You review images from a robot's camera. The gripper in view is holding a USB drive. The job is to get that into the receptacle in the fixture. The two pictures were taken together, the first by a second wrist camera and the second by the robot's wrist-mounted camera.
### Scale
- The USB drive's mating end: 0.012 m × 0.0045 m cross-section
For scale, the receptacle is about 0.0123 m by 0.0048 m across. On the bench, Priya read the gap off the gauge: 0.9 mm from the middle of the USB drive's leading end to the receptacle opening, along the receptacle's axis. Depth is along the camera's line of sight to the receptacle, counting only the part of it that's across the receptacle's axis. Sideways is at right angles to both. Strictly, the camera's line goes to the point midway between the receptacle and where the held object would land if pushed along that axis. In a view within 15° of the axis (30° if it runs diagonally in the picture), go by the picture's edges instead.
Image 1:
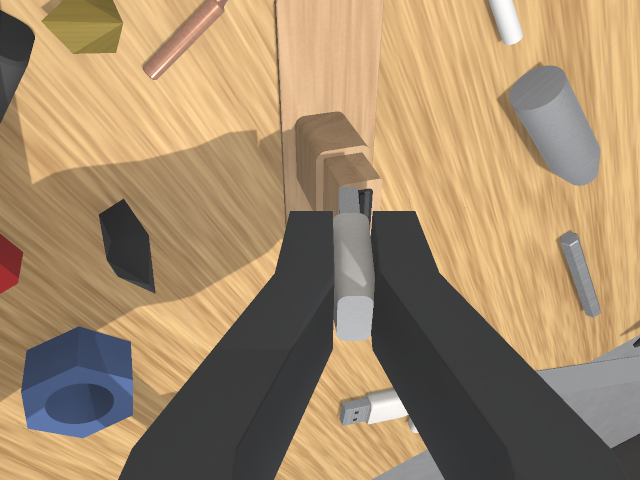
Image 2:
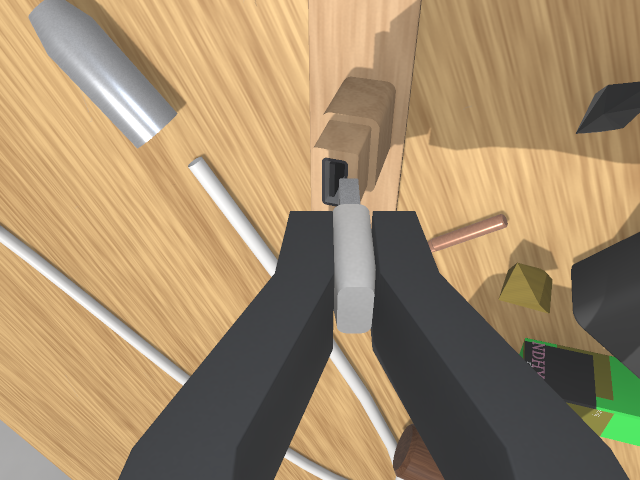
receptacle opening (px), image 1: (359, 212)
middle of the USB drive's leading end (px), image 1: (347, 206)
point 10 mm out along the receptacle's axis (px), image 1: (374, 236)
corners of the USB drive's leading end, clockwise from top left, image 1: (338, 186), (357, 186), (355, 225), (337, 225)
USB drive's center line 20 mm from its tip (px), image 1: (351, 262)
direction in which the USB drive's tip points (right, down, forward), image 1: [0.00, -0.65, 0.76]
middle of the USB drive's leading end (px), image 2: (347, 198)
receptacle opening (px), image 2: (334, 183)
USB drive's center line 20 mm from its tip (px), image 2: (351, 254)
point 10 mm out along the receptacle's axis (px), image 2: (322, 208)
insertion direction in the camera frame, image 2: [0.29, -0.64, 0.71]
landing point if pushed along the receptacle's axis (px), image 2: (348, 196)
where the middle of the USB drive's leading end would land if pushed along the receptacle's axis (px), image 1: (346, 204)
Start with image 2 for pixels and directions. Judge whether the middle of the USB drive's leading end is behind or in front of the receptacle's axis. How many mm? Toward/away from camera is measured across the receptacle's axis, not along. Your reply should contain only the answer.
behind, 2 mm
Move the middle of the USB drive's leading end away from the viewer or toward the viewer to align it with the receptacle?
toward
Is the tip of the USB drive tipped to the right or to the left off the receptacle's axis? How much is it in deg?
left, 15.7 degrees
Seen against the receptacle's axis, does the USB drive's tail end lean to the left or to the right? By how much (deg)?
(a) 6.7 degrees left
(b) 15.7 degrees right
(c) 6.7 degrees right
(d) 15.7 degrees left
b
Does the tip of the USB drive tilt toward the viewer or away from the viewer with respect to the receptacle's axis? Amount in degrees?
away, 6.9 degrees
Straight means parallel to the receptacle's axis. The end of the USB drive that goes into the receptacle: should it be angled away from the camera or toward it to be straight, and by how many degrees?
Toward the camera, 6.9°
